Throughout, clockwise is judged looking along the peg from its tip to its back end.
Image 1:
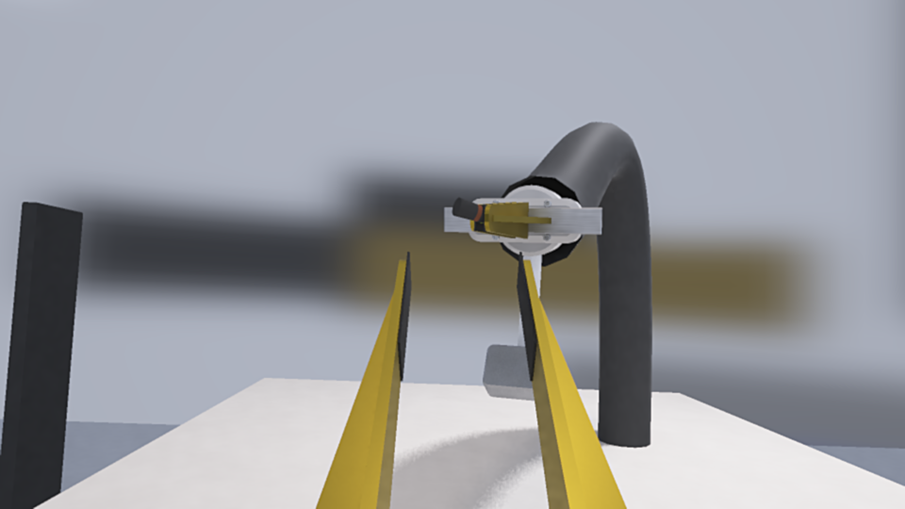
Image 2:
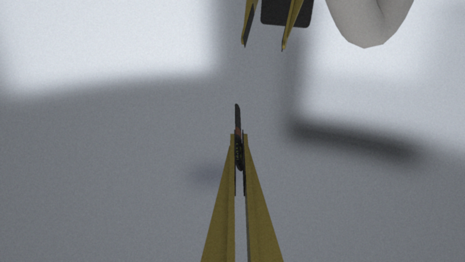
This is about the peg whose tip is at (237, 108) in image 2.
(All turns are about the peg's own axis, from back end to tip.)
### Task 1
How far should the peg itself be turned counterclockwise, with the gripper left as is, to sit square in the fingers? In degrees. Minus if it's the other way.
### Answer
18

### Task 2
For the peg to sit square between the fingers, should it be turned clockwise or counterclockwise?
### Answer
Counterclockwise
